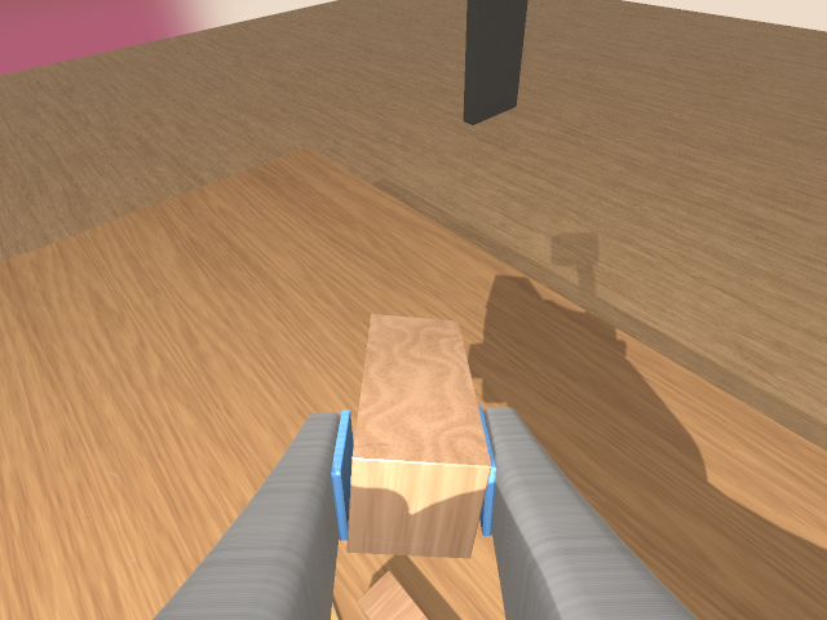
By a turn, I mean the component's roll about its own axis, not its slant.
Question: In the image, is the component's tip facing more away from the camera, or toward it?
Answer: Away
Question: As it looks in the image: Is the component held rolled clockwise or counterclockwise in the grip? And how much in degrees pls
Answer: Clockwise, 7°
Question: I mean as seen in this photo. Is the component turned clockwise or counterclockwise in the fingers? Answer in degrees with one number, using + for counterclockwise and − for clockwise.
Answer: -7
